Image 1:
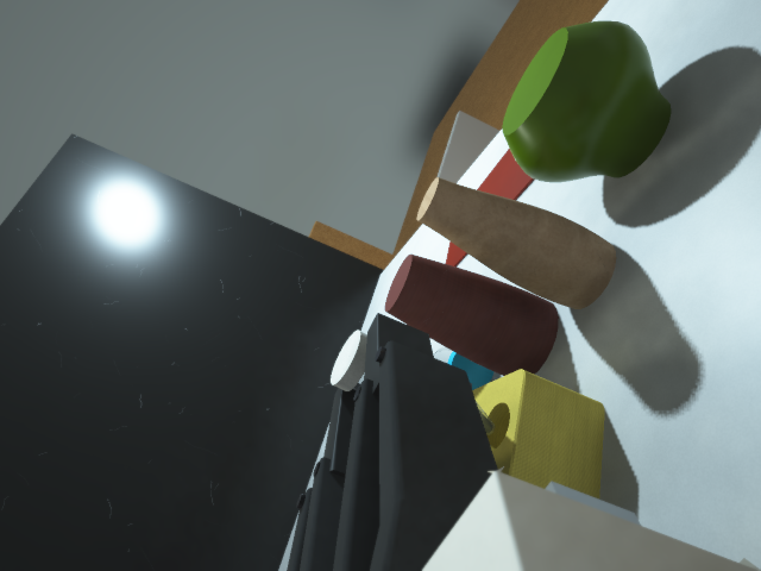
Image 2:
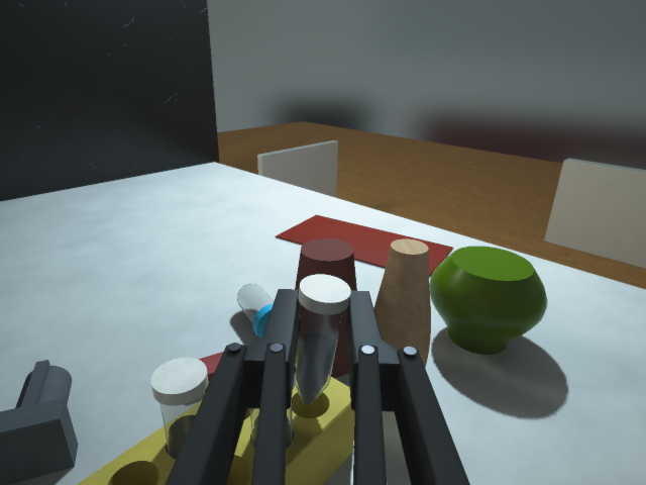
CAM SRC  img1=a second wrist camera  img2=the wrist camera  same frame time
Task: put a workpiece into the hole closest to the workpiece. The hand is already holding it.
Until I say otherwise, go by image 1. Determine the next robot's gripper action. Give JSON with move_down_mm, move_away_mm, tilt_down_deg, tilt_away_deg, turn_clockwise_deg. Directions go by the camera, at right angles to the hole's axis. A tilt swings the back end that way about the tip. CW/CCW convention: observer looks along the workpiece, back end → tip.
{"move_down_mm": -1.9, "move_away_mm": 0.6, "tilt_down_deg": 4, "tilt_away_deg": 5, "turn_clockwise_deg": 0}
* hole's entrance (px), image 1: (496, 425)
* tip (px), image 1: (491, 429)
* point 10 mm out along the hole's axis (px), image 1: (475, 417)
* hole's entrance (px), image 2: (309, 403)
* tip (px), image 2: (307, 402)
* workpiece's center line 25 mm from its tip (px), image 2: (313, 365)
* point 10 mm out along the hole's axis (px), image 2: (310, 388)
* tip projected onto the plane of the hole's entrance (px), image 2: (307, 405)
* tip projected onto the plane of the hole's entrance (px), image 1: (495, 430)
